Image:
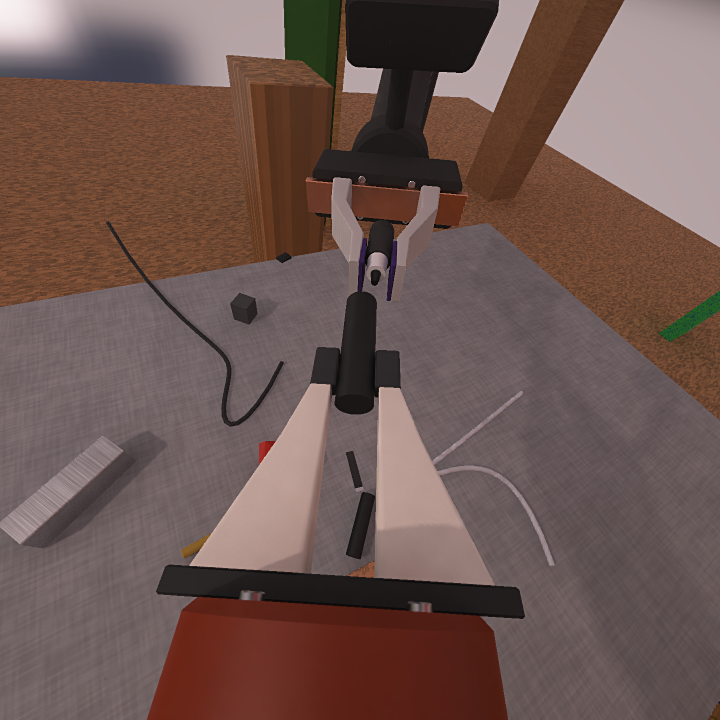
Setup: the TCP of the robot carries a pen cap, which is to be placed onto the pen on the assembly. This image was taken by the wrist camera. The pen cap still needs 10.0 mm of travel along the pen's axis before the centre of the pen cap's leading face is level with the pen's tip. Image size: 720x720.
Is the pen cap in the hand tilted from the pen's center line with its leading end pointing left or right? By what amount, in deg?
left, 4°

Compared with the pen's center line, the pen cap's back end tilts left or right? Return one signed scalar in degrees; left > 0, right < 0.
-4

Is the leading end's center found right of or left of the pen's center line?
left

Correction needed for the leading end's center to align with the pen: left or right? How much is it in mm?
right, 4.7 mm

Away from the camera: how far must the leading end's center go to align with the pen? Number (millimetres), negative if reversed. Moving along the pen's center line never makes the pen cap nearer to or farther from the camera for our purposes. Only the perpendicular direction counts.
-5.4

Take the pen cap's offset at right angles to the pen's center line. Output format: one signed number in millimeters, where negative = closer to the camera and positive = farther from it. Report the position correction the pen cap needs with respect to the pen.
-5.4
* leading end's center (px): (361, 302)
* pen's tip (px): (374, 283)
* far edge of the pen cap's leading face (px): (360, 313)
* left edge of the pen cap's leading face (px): (346, 301)
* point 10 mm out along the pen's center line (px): (372, 295)
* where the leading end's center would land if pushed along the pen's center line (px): (364, 290)
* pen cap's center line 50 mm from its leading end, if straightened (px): (346, 386)
